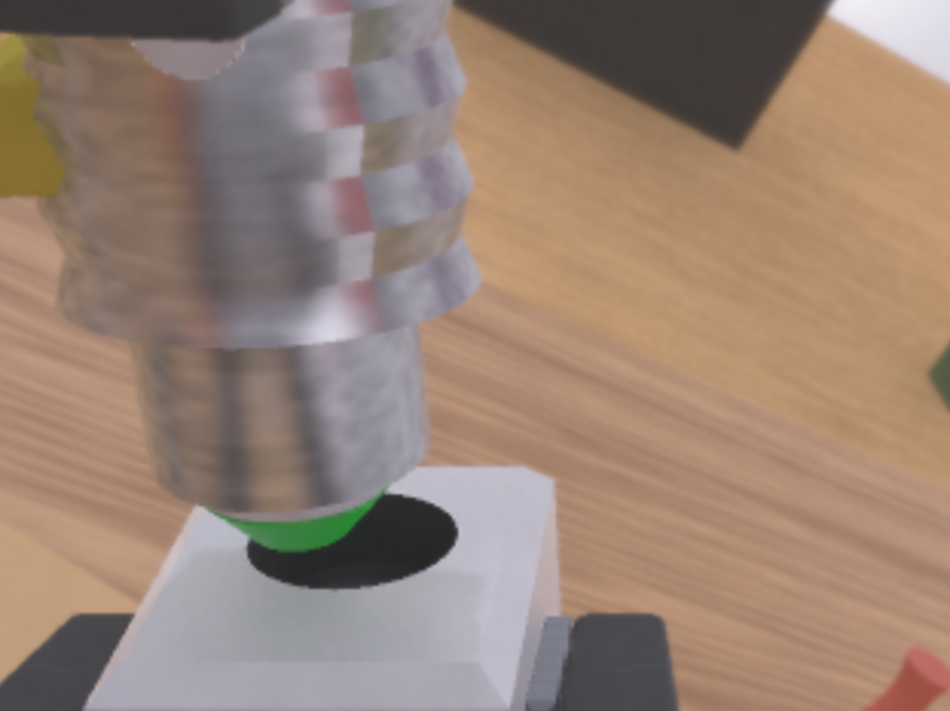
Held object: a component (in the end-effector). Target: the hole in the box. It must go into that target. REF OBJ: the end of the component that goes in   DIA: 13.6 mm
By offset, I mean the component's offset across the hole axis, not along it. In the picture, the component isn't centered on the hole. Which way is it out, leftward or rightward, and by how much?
Leftward, 3.5 mm

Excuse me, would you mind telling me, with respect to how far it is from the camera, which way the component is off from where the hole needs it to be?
Too near the camera

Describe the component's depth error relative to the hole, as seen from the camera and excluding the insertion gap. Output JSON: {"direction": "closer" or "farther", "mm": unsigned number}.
{"direction": "closer", "mm": 4.2}

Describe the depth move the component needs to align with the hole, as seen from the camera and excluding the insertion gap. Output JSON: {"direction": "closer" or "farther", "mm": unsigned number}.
{"direction": "farther", "mm": 4.2}
